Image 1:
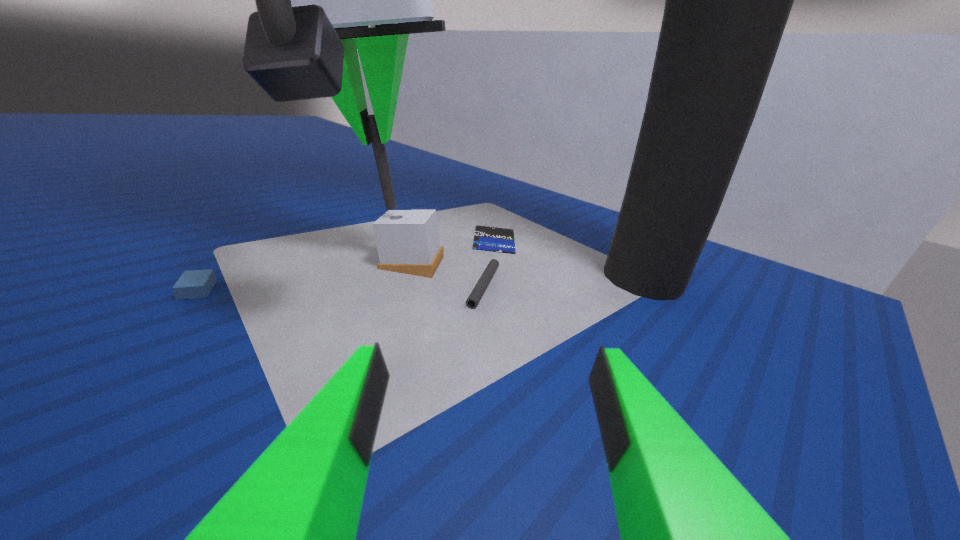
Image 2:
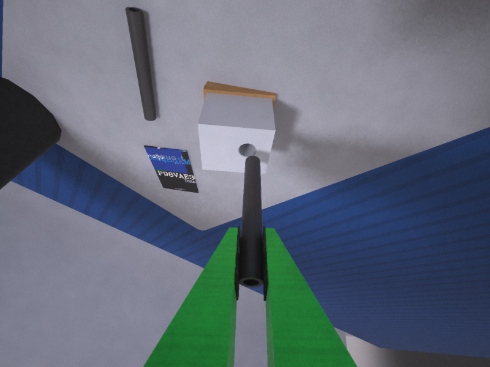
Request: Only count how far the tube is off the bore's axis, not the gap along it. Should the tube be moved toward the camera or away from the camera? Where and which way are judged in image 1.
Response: toward the camera
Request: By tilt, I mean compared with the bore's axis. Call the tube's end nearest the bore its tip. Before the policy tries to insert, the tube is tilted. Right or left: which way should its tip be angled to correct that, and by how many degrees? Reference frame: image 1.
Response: Left, 2 degrees
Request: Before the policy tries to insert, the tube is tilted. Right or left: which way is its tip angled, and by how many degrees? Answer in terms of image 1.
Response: Right, 2 degrees
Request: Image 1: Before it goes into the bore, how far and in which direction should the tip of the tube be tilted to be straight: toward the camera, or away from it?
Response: 7° toward the camera
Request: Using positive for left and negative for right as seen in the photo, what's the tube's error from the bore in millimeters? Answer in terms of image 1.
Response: +2.8 mm
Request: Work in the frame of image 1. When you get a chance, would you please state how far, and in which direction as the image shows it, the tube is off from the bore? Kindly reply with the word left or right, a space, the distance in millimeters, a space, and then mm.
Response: left 2.8 mm
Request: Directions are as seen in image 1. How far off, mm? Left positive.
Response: 2.8 mm
